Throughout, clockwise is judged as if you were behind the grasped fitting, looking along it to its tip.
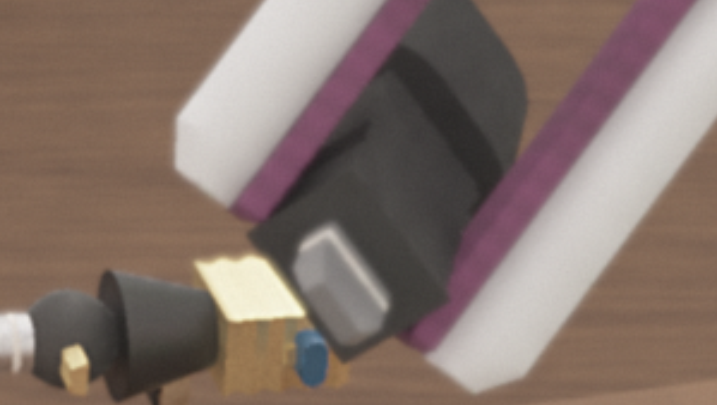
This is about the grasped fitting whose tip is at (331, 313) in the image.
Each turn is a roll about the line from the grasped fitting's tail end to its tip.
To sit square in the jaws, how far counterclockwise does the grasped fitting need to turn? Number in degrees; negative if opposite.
-17.0
